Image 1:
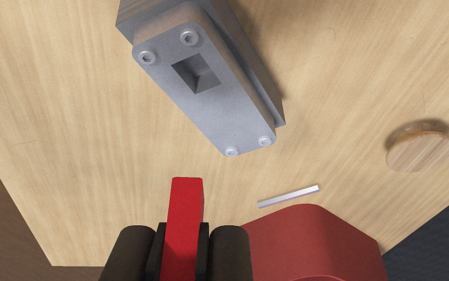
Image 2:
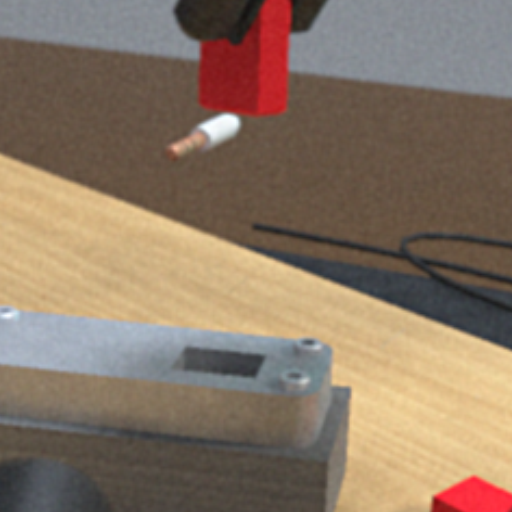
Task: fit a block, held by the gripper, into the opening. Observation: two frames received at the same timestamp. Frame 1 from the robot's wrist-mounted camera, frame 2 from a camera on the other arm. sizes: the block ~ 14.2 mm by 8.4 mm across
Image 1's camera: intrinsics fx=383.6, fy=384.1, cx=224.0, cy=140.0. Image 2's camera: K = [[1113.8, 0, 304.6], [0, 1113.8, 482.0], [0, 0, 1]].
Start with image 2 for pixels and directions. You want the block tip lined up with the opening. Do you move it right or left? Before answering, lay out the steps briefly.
Leading end at [242, 111], opening at [219, 361]
Gap along the axis ≈ 51.2 mm
Pushed straight in, it lands at [239, 363]
Its miss has a component of 19.8 px right
Scale that way ≈ 4.78 px/mm
Offset = 19.8 / 4.78 = 4.1 mm
So: left

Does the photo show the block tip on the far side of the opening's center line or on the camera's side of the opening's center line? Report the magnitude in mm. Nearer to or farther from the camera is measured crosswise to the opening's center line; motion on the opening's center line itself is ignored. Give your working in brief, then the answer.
Image 2: leading end at [242, 111], opening at [219, 361]
Image 1: leading end at [189, 187], opening at [197, 74]
Let g be the gap along the axis, d the offset away from image 2's camera, and s the offset to the right in image 2
s ≈ 4.1 mm
In image 2 it looks 46.4 mm out along the axis: 0.91 g + 0.41 d = 46.4
In image 1 it looks -2.3 mm across the axis (right is positive): -0.73 d - 0.68 s = -2.3
Solving: g = 51.3 mm, d = -0.7 mm
So: 0.7 mm to the camera's side

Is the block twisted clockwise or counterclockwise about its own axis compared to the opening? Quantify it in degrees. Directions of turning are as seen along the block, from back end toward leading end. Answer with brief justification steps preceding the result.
Across its leading end, its midline runs from [216, 107] to [268, 115]
Matched to the opening, that would run from [209, 109] to [275, 114]
So it's rolled about 27° clockwise
So: 27° clockwise
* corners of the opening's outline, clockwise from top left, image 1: [170, 65], [199, 52], [222, 83], [195, 94]
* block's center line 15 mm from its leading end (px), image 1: [184, 236]
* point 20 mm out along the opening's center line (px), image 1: [197, 114]
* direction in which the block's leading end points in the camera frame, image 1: [0.03, -0.83, 0.56]
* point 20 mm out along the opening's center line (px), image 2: [219, 270]
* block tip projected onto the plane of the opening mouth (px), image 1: [191, 67]
